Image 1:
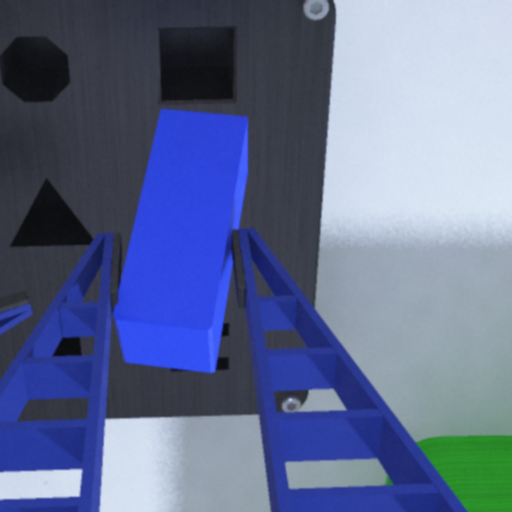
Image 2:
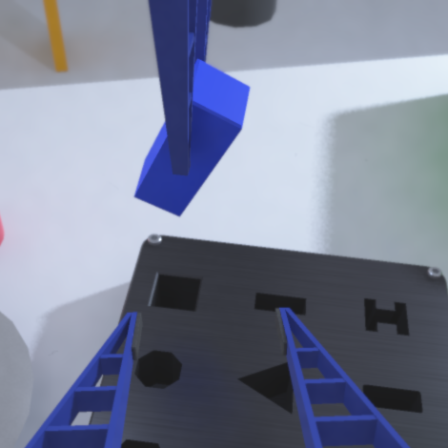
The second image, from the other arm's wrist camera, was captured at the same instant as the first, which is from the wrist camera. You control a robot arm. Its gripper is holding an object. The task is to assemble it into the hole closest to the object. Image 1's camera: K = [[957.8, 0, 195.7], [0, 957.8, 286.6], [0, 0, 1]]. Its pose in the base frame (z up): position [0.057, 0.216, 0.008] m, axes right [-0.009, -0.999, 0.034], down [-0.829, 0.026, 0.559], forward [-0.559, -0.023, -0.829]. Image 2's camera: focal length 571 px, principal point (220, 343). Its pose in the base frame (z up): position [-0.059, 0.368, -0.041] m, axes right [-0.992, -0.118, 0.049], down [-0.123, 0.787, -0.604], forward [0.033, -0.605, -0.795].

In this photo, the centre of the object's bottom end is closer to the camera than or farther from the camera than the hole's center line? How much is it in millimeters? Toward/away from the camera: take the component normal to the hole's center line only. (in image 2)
0.9 mm farther
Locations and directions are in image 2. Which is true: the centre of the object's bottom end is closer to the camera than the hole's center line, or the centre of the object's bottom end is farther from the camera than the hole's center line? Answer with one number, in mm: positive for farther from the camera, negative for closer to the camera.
0.9
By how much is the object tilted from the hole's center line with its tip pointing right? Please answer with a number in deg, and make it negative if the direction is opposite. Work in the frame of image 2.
-22
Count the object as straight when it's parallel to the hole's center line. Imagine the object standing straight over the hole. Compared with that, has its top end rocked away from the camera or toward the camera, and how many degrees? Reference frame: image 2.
Toward the camera, 17 degrees.
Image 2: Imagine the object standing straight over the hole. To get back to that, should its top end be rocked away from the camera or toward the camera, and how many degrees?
Away from the camera, 17 degrees.
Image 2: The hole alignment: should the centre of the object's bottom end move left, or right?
right
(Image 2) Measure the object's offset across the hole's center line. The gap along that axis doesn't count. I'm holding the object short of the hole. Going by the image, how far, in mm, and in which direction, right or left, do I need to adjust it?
4.3 mm, right
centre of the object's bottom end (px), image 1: (206, 139)
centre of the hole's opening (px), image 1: (197, 66)
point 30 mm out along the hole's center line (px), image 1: (201, 116)
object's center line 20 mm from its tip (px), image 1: (190, 219)
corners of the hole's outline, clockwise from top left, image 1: (158, 31), (234, 29), (233, 100), (161, 102)
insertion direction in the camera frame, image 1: [-0.03, -0.56, 0.83]
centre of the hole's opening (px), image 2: (176, 291)
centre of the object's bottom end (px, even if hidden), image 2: (161, 189)
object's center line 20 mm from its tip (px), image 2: (183, 153)
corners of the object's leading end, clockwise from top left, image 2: (145, 162), (186, 181), (177, 215), (135, 197)
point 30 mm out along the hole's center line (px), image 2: (175, 237)
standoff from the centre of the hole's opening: 51.3 mm
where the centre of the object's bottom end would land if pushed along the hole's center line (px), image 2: (165, 289)
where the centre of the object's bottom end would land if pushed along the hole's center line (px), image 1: (197, 49)
